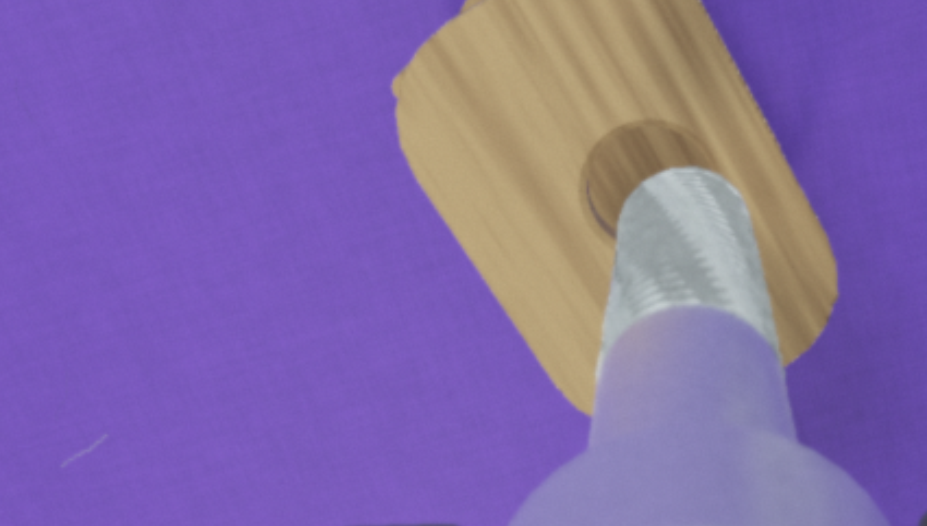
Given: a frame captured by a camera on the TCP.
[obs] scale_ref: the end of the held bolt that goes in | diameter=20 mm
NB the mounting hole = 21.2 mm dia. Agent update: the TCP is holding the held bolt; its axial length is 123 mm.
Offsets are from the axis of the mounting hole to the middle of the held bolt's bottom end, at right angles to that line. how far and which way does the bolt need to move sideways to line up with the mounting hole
4.5 mm left
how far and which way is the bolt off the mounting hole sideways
4.5 mm right
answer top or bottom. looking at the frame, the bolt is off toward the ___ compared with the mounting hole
top
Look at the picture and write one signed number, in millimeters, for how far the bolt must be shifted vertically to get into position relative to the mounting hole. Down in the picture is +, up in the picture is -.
+0.9 mm
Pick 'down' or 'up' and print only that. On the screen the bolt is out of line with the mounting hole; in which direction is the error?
up
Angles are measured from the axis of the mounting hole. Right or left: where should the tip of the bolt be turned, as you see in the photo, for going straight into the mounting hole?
left
